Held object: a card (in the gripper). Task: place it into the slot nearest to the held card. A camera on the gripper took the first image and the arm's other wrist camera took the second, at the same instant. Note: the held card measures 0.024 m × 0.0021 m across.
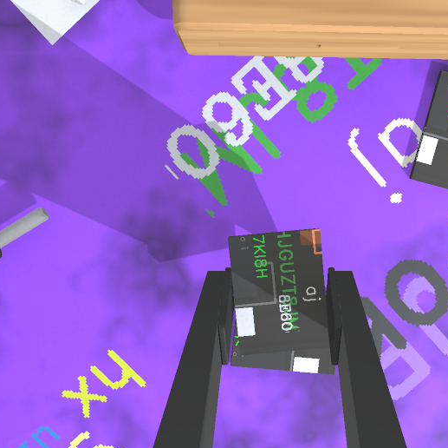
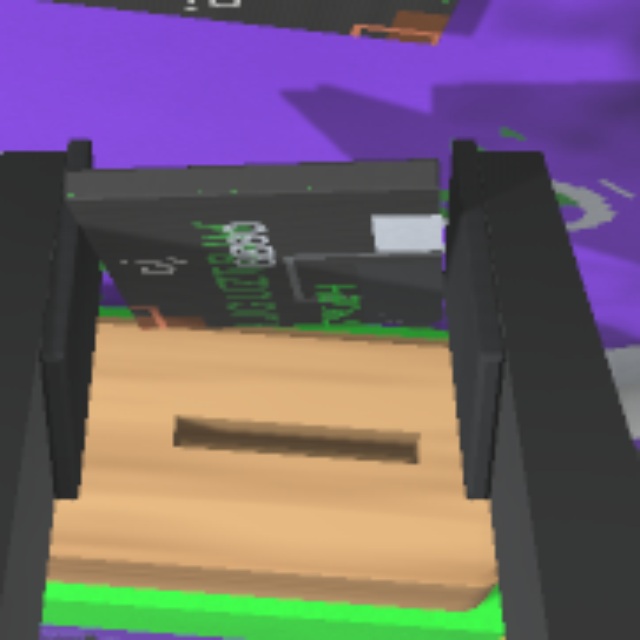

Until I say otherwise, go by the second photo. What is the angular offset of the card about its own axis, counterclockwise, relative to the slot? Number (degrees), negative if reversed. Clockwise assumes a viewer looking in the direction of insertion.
+4
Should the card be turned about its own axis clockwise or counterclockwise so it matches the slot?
Clockwise
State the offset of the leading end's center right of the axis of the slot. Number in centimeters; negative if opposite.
-0.09
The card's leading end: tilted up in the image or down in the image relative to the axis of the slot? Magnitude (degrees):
0°
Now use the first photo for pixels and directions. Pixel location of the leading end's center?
(273, 232)
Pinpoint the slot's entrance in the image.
(269, 45)
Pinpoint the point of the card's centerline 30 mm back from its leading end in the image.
(284, 343)
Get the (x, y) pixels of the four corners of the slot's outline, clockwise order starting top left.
(218, 42), (321, 44), (319, 48), (219, 46)
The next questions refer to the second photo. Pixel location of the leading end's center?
(292, 314)
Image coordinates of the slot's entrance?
(296, 439)
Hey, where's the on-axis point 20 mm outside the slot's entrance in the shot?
(298, 394)
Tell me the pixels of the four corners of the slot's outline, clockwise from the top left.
(175, 415), (420, 432), (418, 464), (172, 446)
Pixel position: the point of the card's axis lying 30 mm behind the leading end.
(253, 188)
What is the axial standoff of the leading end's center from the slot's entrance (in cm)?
4.64 cm
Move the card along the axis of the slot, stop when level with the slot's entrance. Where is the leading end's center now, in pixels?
(288, 437)
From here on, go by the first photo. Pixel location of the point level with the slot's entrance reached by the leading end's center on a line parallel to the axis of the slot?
(273, 45)
